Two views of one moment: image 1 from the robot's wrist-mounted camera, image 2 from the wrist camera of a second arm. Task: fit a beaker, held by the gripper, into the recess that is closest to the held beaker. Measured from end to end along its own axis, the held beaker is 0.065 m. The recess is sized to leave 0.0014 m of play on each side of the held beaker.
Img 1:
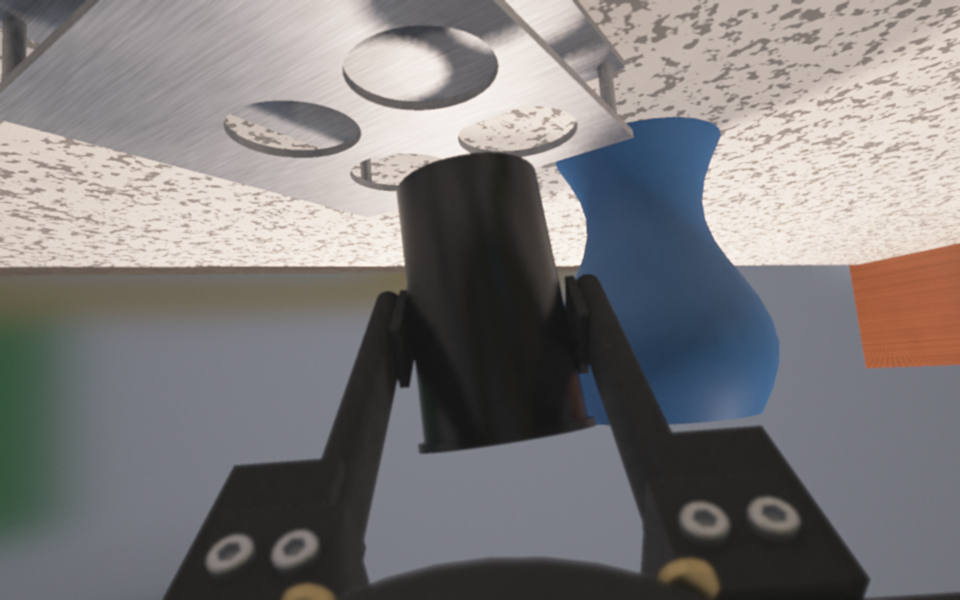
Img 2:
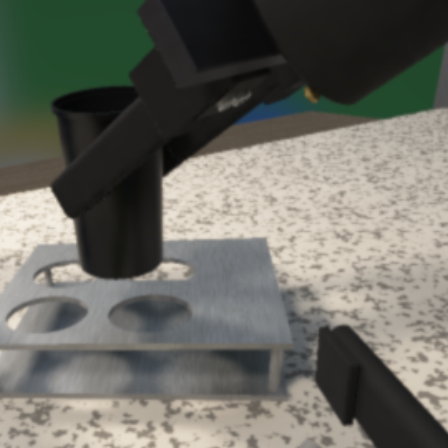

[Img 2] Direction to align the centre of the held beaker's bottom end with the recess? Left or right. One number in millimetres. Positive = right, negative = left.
+11.3
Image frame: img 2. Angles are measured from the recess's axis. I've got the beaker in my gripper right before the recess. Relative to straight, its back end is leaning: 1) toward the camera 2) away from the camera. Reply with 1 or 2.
1
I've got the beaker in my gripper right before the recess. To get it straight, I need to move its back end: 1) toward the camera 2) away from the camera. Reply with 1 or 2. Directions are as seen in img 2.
2
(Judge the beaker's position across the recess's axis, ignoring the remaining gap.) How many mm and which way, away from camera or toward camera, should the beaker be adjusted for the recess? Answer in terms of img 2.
2.2 mm away from the camera.
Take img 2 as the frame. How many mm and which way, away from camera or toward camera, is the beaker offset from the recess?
2.2 mm toward the camera.
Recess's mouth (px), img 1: (421, 73)
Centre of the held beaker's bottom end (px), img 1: (466, 186)
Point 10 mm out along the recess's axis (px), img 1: (424, 111)
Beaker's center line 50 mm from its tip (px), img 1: (497, 377)
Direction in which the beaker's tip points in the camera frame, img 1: [-0.15, -0.97, 0.19]
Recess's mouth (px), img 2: (150, 312)
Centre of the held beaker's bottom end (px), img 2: (121, 259)
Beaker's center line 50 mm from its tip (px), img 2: (111, 140)
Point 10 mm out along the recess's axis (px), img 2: (149, 292)
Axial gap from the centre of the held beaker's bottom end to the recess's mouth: 27.8 mm
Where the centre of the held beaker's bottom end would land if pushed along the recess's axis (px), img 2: (126, 316)
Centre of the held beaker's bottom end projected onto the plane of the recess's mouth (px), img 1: (458, 85)
